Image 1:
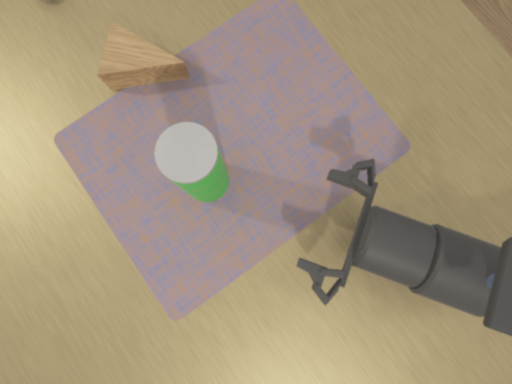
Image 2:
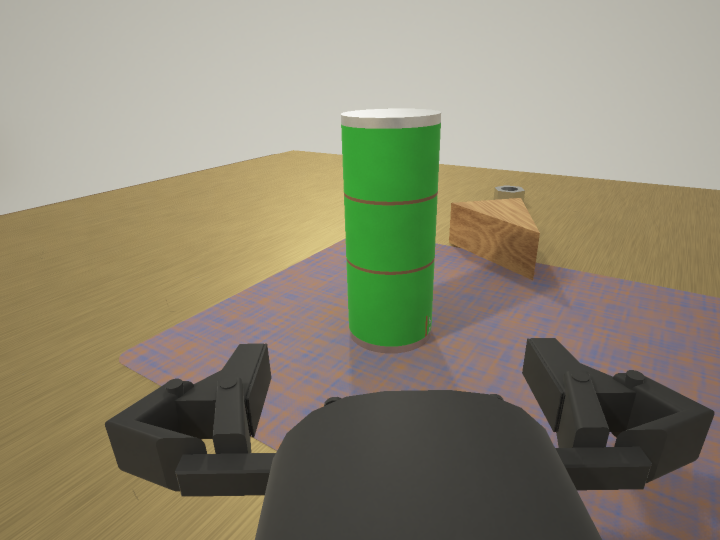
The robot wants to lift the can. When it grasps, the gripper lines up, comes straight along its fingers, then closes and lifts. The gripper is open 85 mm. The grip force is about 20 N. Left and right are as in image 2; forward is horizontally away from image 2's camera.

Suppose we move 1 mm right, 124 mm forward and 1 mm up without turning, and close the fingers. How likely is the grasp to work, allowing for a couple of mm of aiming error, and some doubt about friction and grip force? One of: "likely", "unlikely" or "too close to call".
likely
